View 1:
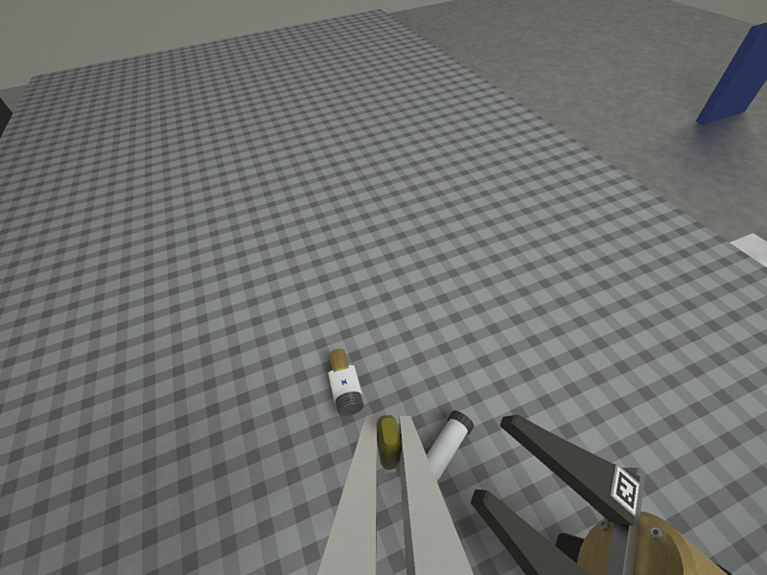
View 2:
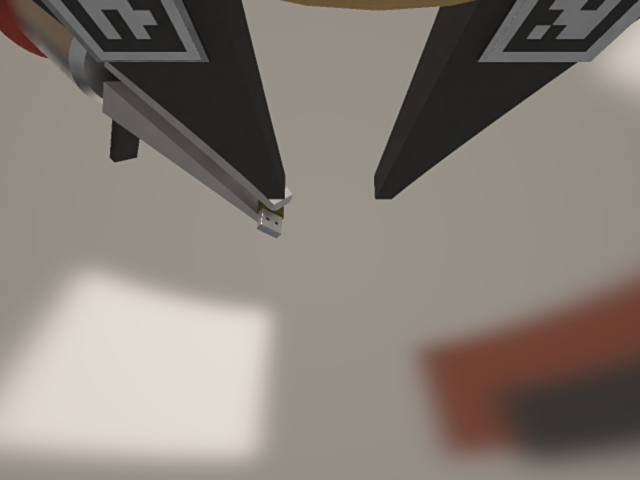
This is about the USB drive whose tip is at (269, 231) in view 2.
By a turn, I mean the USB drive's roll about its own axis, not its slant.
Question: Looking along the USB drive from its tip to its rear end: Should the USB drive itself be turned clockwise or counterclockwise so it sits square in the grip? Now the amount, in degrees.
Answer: 9.2° counterclockwise
